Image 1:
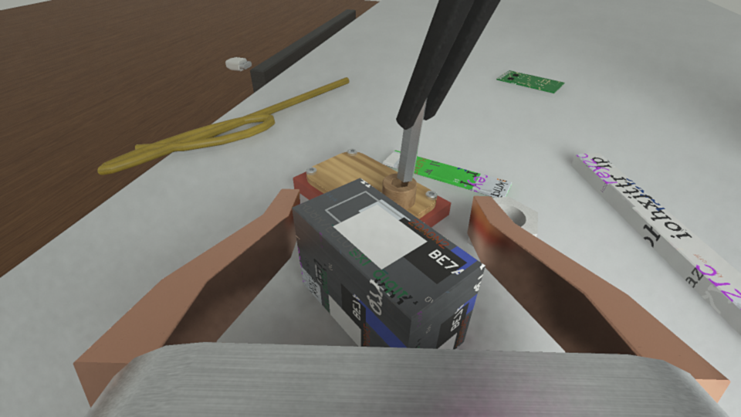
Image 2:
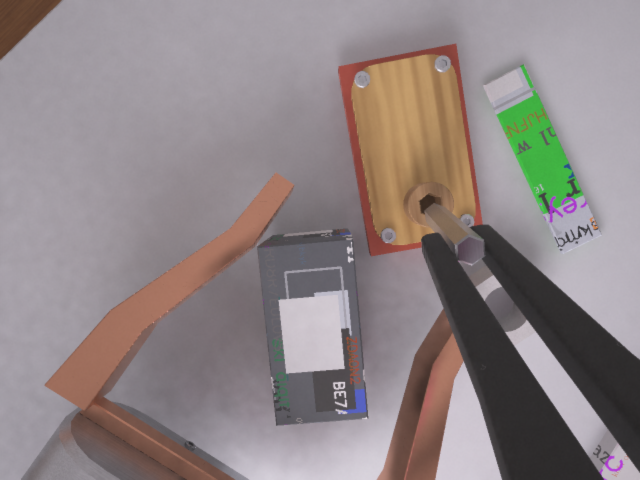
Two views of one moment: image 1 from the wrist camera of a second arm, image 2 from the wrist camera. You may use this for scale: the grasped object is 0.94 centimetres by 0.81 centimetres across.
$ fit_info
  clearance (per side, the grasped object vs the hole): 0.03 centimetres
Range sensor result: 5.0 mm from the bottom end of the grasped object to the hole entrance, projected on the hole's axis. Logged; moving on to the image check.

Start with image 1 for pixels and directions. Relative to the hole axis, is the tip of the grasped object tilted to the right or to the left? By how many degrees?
3.1° left
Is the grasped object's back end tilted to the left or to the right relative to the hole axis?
Right
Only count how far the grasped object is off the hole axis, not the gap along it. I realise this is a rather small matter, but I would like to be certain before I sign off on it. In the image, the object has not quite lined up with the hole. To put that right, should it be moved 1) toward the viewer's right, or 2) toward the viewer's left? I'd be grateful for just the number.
2
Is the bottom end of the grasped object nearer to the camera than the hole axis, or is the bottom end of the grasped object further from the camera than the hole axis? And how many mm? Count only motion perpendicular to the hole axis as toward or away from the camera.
2.4 mm nearer
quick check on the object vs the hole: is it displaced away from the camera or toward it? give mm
toward the camera, 2.4 mm
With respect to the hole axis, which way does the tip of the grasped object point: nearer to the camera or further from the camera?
Further
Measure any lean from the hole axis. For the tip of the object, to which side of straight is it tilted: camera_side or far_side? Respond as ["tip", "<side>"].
["tip", "far_side"]
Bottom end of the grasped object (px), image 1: (405, 177)
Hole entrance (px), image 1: (399, 182)
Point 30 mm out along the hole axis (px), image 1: (403, 132)
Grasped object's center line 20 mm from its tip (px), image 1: (409, 147)
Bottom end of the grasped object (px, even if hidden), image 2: (435, 214)
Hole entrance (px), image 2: (431, 204)
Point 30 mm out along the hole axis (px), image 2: (450, 206)
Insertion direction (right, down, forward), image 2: [0.02, -0.10, 0.99]
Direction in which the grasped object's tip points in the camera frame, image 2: [0.07, -0.24, 0.97]
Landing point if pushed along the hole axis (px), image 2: (432, 213)
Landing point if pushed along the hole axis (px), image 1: (404, 185)
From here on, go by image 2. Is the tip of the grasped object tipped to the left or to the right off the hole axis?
Right
